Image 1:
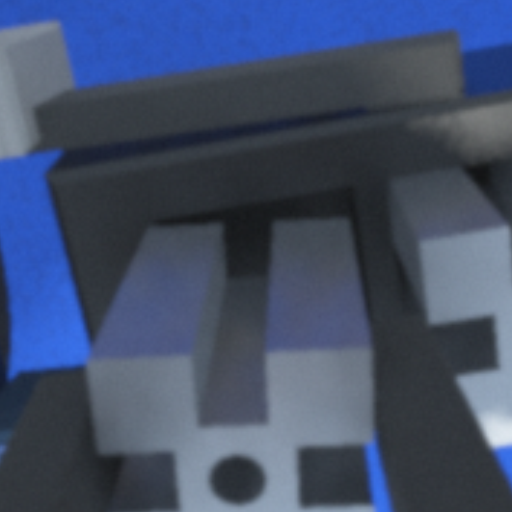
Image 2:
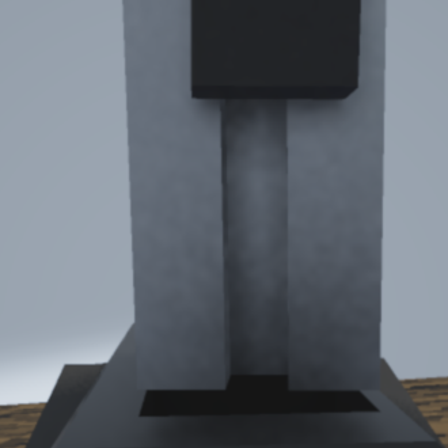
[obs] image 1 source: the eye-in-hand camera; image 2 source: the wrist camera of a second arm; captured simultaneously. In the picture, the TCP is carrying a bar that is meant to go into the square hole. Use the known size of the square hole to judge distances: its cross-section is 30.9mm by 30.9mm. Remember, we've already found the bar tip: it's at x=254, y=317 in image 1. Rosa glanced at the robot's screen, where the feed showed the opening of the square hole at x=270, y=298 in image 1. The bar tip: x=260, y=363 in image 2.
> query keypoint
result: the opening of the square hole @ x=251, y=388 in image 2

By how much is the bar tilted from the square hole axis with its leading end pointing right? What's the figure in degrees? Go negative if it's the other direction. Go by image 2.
0.1

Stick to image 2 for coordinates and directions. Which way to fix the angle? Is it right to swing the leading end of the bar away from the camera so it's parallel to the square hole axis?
no

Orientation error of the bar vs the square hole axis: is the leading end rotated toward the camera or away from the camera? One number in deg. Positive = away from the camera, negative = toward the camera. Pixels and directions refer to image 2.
2.0

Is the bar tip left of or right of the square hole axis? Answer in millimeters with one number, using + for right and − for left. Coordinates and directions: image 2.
1.5

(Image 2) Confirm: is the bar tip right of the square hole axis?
yes

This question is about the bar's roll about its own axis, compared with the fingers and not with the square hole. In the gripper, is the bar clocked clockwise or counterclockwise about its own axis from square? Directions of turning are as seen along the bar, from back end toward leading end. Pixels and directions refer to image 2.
clockwise

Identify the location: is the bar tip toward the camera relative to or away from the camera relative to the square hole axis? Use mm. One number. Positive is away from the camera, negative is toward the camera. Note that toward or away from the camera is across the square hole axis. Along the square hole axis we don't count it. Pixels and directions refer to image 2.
-2.7

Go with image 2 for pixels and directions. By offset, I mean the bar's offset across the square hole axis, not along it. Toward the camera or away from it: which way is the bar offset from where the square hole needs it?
Toward

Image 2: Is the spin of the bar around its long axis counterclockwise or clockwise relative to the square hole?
clockwise

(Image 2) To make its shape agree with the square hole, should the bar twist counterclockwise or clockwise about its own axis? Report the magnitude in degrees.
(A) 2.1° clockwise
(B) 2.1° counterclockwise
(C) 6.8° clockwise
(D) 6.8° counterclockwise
D
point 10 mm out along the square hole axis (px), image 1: x=271, y=319
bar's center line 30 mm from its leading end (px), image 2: x=258, y=149
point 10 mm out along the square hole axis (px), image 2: x=250, y=321
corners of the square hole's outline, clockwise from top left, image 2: x=152, y=370, x=335, y=367, x=380, y=411, x=138, y=417
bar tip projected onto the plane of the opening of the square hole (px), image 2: x=261, y=392
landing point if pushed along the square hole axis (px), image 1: x=254, y=308

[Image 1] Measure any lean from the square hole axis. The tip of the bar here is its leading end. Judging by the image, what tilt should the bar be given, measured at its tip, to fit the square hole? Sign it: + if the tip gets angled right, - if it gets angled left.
-2.0°

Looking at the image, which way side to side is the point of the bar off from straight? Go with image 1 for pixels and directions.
Right
